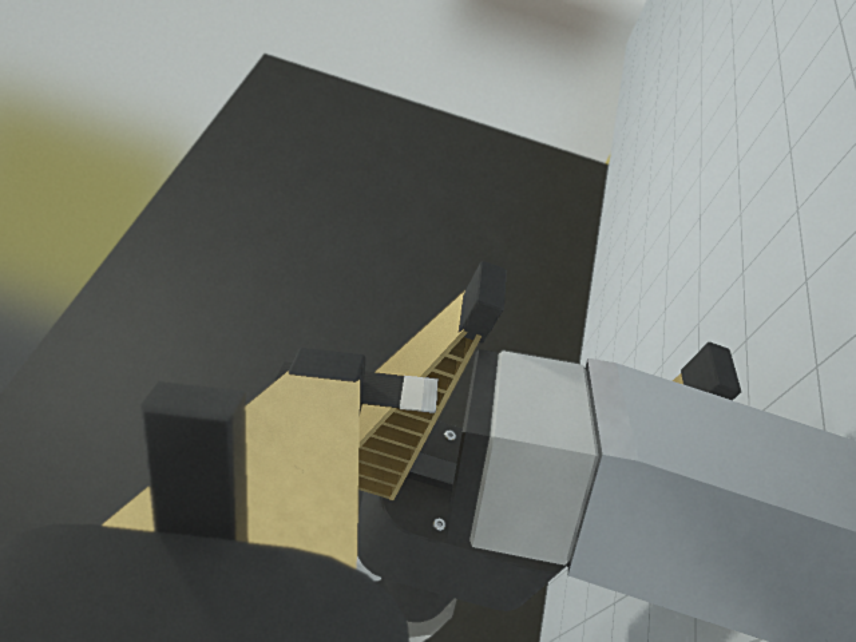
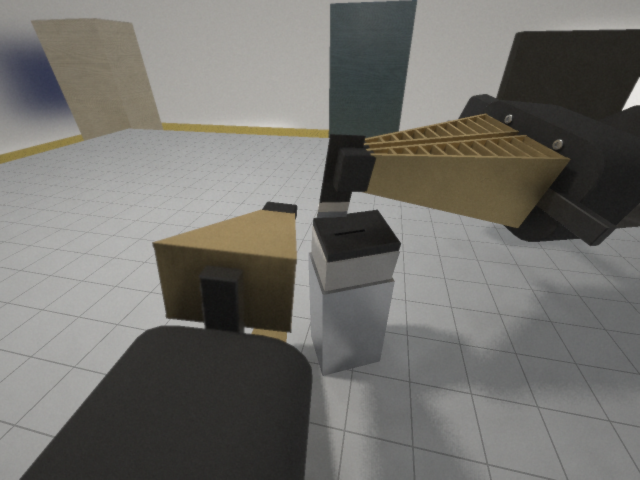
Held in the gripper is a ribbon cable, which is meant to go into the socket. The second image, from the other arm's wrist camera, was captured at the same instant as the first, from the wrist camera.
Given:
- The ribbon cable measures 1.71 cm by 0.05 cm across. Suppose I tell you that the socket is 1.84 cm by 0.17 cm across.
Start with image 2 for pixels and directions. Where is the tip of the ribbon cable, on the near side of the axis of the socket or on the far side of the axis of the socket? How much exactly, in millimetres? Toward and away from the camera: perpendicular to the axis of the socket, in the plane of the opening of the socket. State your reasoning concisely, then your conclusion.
Image 2: tip at (331, 217), socket at (350, 232)
Image 1: tip at (436, 395), socket at (461, 434)
Let g be the gap along the axis, d the offset away from image 2's camera, and s the offset to the right in image 2
s ≈ -11.4 mm
In image 2 it looks 6.9 mm out along the axis: 0.77 g + 0.64 d + 0.03 s = 6.9
In image 1 it looks 9.0 mm out along the axis: 1.0 g = 9.0
Solving: g = 9.0 mm, d = 0.5 mm
Answer: Far side, 0.5 mm

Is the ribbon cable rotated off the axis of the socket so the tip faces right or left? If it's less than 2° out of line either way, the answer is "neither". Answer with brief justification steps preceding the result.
Tip at (331, 217)
30 mm back along its center line: (341, 168)
If it were straight, that would be at (335, 167)
The difference has a component of 5.9 px right
At about 2.06 px/mm, that's 5.9 / 2.06 = 2.9 mm
Its rear end leans asin(2.9 / 30) = 6° that way, so its tip points left
Answer: Left

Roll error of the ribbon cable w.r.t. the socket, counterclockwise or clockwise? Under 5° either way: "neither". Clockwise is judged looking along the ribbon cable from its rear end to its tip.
neither

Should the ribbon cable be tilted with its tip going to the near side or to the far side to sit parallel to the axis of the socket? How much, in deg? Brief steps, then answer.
Tip at (331, 217)
30 mm back along its center line: (341, 168)
If it were straight, that would be at (335, 167)
The difference has a component of 0.7 px to the far side
At about 0.98 px/mm, that's 0.7 / 0.98 = 0.7 mm
Its rear end leans asin(0.7 / 30) = 1° that way, so its tip points to the near side
Answer: Far side, 1°

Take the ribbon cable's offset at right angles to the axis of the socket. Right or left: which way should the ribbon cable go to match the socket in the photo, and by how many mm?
Right, 11.4 mm

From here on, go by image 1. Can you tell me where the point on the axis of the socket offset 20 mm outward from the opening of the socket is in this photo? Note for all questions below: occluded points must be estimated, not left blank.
(390, 421)

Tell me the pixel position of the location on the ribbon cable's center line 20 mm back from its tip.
(367, 387)

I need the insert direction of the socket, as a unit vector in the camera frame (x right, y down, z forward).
[0.98, 0.17, -0.08]

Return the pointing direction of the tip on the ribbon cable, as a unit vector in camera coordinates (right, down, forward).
[0.99, 0.12, 0.00]

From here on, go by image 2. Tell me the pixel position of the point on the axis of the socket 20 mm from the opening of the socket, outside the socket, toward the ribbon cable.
(354, 203)

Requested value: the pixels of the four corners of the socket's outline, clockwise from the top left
(334, 233), (364, 229), (365, 230), (335, 235)

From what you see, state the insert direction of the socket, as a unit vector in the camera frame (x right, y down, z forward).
[-0.04, 0.74, 0.67]

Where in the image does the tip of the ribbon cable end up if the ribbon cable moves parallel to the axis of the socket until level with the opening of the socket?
(330, 229)

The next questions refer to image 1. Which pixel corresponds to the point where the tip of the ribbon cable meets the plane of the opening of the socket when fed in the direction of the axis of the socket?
(467, 401)
